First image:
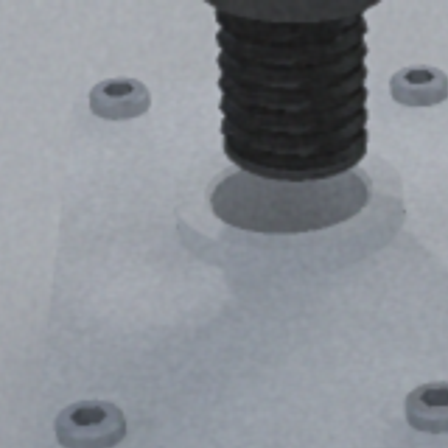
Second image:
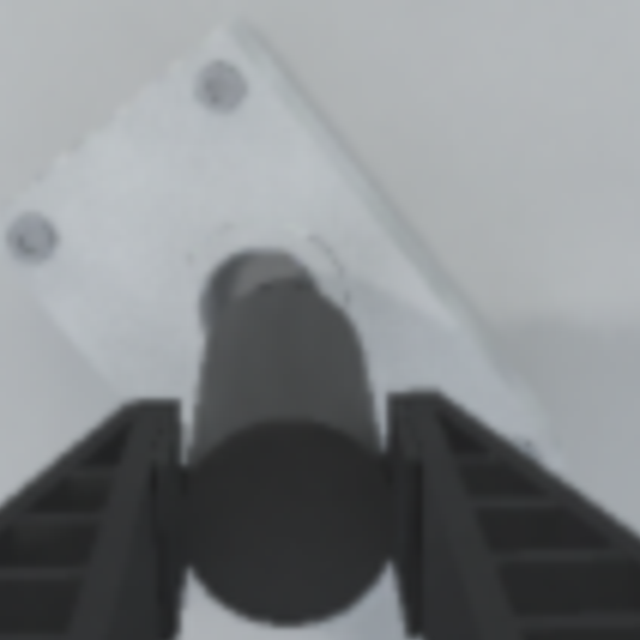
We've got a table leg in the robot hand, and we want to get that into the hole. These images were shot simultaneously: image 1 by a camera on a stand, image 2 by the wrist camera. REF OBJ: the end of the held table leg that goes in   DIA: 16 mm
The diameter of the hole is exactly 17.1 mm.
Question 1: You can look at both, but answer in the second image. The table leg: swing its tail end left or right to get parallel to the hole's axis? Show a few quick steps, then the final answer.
Tip at (282, 334)
50 mm back along its center line: (285, 423)
If it were straight, that would be at (268, 447)
The difference has a component of 17.3 px right
At about 8.82 px/mm, that's 17.3 / 8.82 = 2.0 mm
Its tail end leans asin(2.0 / 50) = 2° that way, so its tip points left
Answer: Left
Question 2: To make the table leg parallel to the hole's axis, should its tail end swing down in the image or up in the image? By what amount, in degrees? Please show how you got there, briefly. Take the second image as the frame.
Tip at (282, 334)
50 mm back along its center line: (285, 423)
If it were straight, that would be at (268, 447)
The difference has a component of 23.2 px up in the image
At about 8.39 px/mm, that's 23.2 / 8.39 = 2.8 mm
Its tail end leans asin(2.8 / 50) = 3° that way, so its tip points down in the image
Answer: Down, 3°
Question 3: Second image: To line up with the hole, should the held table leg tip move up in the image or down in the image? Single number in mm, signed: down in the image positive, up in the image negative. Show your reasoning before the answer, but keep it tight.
Tip at (282, 334), hole at (261, 309)
Gap along the axis ≈ 6.8 mm
Pushed straight in, it lands at (283, 322)
Its miss has a component of 12.4 px down in the image
Scale that way ≈ 6.81 px/mm
Offset = 12.4 / 6.81 = 1.8 mm
Answer: -1.8
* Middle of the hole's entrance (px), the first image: (288, 191)
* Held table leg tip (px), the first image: (295, 149)
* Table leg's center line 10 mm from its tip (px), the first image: (292, 63)
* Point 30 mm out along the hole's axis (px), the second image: (251, 367)
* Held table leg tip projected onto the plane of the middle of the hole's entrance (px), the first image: (301, 206)
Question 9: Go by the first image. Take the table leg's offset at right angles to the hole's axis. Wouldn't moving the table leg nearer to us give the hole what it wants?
No
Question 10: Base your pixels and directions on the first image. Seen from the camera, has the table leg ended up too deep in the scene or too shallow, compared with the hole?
Too shallow
